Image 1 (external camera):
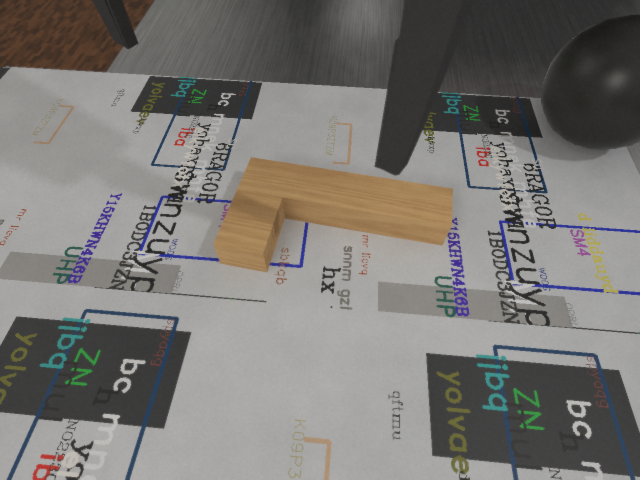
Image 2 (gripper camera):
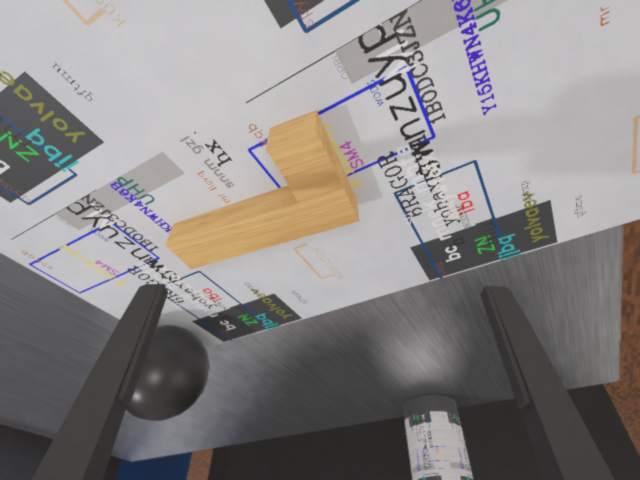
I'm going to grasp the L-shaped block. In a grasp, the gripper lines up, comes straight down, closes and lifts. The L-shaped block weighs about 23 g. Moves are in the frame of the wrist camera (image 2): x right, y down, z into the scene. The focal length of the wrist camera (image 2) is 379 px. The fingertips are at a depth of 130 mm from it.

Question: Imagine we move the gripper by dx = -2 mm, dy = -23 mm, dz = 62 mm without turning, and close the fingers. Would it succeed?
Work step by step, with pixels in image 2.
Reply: Open fingertips: (211, 226) and (425, 227)
Their height above the table: 4 mm
Way in: a finger hits the L-shaped block at (203, 239).
Answer: No.

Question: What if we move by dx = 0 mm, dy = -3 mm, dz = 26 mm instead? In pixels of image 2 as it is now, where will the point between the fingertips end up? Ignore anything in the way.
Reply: (323, 272)

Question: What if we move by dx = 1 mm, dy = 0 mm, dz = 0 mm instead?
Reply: (325, 288)

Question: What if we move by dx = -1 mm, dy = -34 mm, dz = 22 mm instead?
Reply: (319, 196)

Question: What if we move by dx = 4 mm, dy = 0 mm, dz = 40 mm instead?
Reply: (332, 276)
